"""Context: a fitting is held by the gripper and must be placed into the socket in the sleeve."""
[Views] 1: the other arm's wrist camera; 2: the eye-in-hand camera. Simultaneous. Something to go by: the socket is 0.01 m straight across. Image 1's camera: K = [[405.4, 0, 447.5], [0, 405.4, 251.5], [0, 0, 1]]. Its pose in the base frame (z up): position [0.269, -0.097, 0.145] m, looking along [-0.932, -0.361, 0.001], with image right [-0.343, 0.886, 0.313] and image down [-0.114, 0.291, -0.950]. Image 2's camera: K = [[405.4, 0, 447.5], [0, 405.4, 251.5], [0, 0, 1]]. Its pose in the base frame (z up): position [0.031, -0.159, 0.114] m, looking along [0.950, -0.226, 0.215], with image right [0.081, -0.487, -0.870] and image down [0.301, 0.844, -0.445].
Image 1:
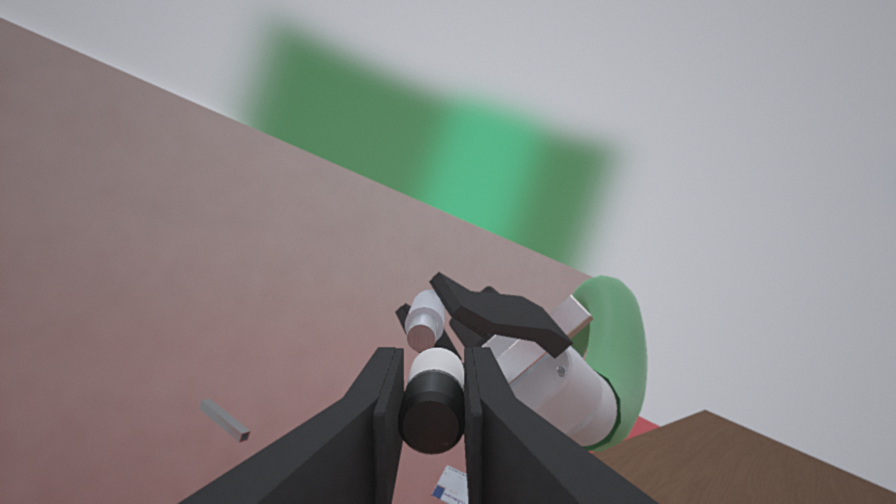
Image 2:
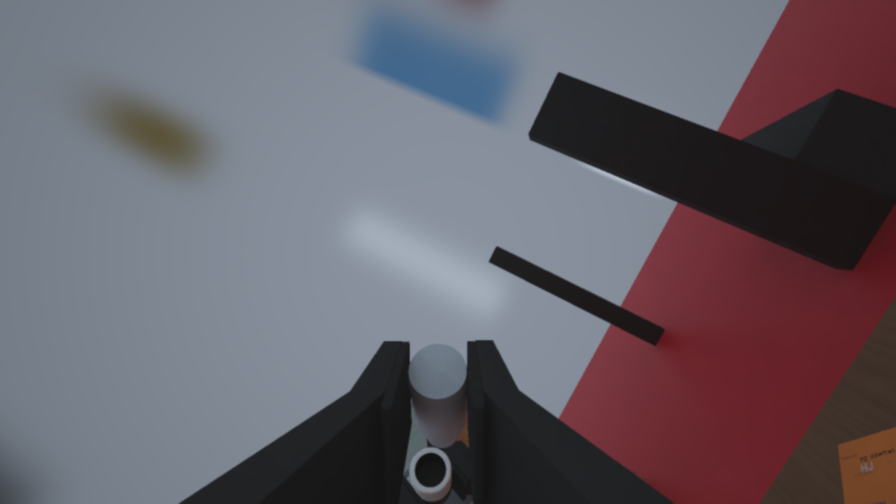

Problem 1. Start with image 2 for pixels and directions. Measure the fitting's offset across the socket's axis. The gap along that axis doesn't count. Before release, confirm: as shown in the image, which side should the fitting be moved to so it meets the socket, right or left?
Left
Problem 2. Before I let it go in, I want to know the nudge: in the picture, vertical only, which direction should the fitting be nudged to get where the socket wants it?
Down
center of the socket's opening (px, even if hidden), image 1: x=437, y=372
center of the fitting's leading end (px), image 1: x=421, y=338
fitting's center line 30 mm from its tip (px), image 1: x=428, y=310
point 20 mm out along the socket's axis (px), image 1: x=441, y=343
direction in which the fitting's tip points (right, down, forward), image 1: [-0.02, 0.14, -0.99]
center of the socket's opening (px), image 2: x=430, y=469
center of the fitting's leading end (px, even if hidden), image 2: x=442, y=430
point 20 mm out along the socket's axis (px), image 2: x=427, y=451
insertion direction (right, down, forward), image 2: [0.01, 0.65, 0.76]
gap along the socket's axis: 23.1 mm
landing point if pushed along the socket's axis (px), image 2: x=443, y=453
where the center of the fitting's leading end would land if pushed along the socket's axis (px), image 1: x=412, y=370
